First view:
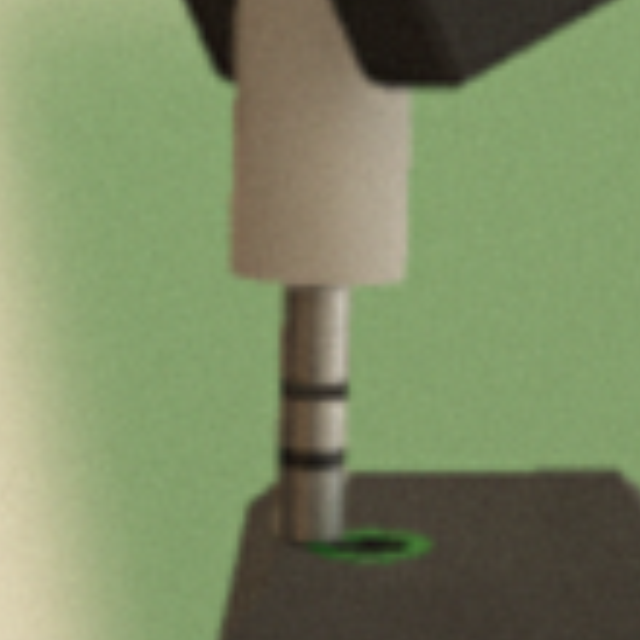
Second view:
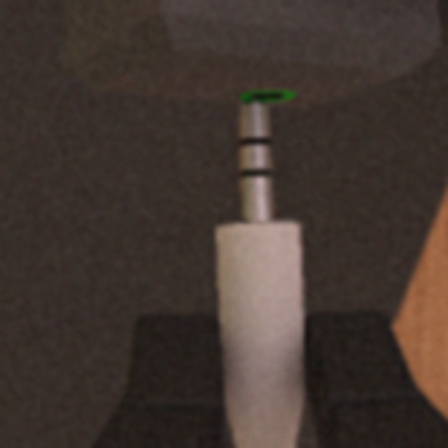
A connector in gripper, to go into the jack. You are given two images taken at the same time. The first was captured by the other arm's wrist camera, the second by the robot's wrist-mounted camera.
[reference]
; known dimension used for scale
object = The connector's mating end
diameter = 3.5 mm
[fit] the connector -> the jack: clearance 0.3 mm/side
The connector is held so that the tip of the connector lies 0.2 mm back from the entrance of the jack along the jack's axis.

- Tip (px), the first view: x=308, y=542
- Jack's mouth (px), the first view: x=369, y=545
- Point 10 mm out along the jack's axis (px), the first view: x=369, y=355
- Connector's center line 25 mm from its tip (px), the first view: x=323, y=58
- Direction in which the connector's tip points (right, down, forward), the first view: [-0.03, 0.99, -0.12]
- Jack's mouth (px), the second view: x=267, y=95
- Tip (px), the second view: x=252, y=102
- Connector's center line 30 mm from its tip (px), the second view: x=263, y=372
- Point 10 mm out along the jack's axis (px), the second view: x=269, y=186
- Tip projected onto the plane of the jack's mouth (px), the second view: x=252, y=101
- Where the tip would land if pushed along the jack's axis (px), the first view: x=308, y=546

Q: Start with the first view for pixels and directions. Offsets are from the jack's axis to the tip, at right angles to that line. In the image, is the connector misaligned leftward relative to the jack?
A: Yes

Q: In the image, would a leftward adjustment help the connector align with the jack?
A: No

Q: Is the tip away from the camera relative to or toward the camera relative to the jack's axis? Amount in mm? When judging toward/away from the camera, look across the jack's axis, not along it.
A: Away, 0.1 mm
